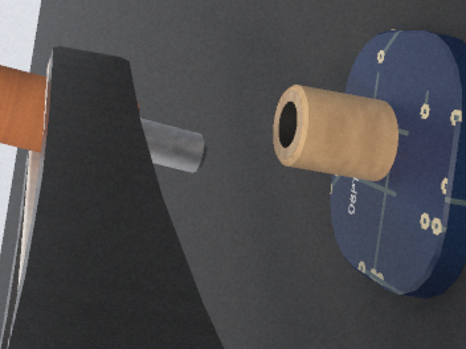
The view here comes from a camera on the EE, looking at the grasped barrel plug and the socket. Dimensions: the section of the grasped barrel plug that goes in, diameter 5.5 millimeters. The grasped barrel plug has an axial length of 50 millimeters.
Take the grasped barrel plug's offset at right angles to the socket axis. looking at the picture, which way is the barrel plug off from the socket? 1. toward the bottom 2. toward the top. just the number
1
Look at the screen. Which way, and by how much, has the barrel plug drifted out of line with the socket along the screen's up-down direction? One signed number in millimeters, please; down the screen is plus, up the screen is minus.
+6 mm
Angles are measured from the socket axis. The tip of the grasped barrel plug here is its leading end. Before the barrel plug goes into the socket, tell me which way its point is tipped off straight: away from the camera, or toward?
Away
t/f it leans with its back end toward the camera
true
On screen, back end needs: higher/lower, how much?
Lower, 4°
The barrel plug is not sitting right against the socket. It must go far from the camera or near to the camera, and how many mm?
Near to the camera, by 12 mm.
